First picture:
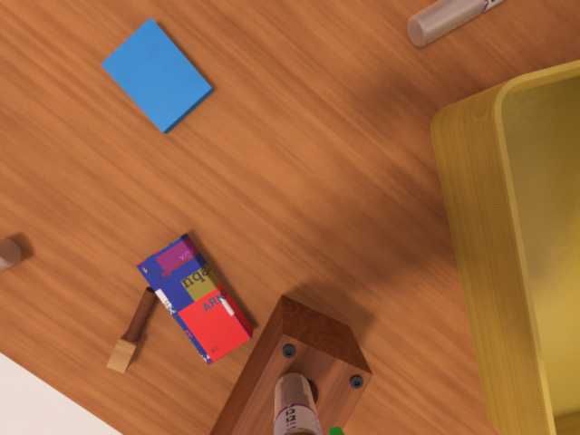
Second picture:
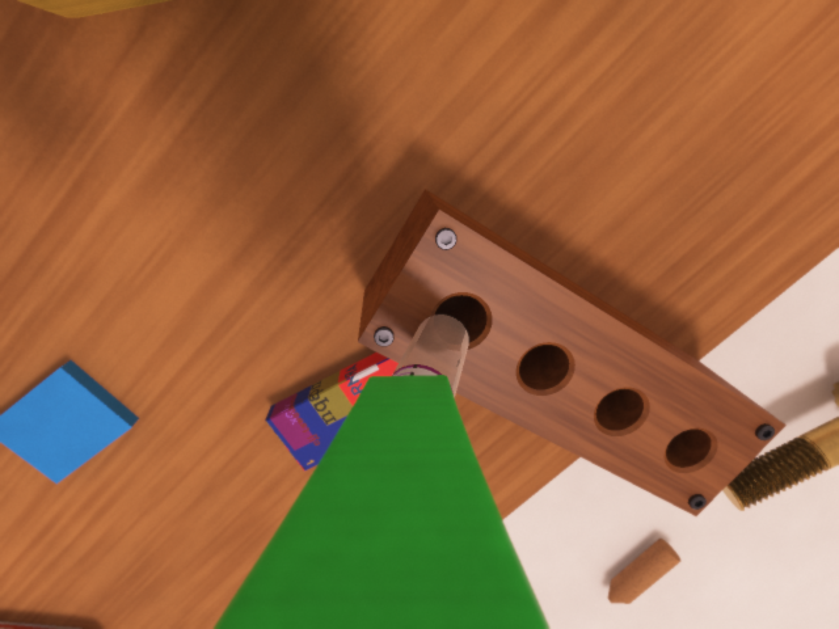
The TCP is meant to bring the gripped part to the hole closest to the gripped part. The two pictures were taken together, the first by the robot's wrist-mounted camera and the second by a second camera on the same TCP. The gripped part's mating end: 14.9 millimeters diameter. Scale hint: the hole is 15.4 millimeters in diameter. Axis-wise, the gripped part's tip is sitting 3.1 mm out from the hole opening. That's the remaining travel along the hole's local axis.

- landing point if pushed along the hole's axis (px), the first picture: (292,385)
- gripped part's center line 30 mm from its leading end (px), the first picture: (296,424)
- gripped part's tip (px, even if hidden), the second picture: (442,338)
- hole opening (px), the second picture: (461,322)
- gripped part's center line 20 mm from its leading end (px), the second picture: (430,369)
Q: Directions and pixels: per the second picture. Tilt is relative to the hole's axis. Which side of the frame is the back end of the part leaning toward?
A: Left
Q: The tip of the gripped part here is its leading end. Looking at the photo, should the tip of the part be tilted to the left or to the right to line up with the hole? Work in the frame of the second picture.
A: To the left.
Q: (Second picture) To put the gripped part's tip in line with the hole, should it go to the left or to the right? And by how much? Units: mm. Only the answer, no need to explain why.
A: right, 6.3 mm
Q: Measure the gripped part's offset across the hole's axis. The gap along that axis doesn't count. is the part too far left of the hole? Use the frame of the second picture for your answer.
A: yes
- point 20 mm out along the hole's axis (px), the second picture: (473,352)
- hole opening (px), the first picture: (301,396)
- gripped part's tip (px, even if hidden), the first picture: (292,390)
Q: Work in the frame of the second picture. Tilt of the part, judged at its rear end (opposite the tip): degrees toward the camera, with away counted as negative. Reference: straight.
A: 6.1°
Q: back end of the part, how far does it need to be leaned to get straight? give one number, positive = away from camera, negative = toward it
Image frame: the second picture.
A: +6.1°
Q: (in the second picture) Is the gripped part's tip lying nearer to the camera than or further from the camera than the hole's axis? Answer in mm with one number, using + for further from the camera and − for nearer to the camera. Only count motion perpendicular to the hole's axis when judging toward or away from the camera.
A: 1.6
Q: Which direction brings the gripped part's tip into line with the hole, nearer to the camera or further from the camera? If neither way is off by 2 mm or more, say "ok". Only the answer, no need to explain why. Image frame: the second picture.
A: ok
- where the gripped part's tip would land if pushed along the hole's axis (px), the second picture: (441,333)
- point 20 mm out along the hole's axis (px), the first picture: (305,432)
